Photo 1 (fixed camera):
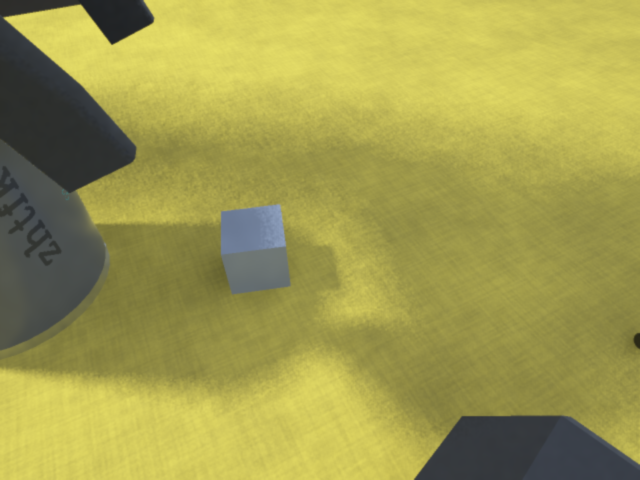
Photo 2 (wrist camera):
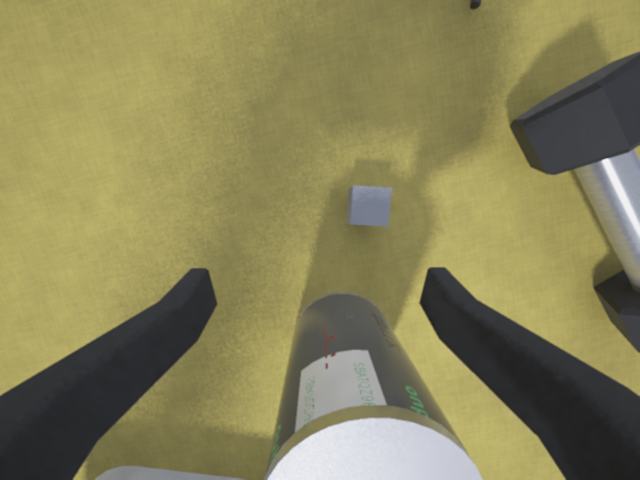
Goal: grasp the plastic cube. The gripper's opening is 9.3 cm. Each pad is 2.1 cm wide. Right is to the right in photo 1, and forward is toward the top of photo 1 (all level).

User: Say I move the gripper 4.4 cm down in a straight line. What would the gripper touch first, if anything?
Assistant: The can
